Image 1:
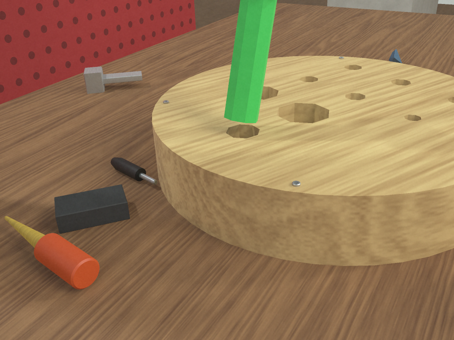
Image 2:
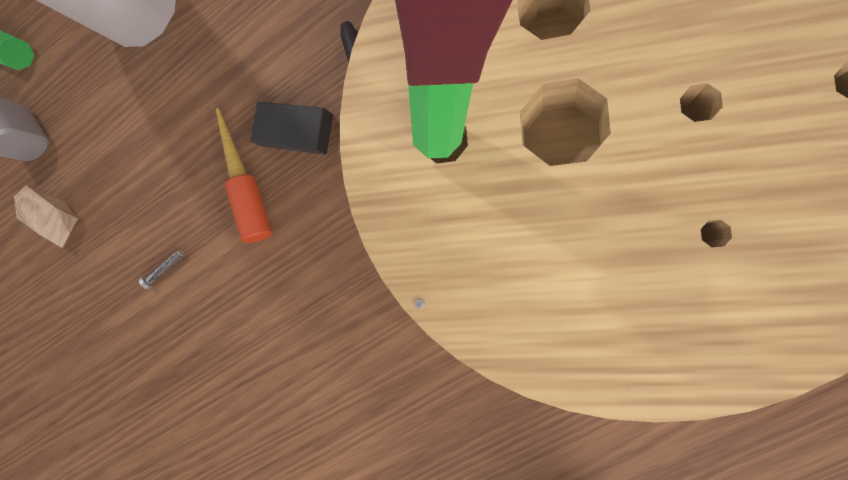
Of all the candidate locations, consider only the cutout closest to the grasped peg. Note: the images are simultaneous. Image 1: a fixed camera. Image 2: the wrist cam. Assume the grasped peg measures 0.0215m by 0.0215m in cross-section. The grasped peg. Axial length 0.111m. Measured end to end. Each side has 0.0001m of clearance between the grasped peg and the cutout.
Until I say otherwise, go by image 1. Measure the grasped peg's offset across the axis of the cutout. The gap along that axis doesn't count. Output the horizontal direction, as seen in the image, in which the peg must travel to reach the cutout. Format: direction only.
right

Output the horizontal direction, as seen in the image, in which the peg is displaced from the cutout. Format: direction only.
left

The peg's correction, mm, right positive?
1.2 mm

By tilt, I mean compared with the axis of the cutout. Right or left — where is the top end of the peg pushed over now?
It is pushed over to the right.

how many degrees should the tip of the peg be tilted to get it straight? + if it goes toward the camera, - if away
-12°

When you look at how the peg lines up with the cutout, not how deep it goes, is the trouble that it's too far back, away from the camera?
No

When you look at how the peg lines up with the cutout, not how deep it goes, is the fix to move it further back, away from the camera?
Yes
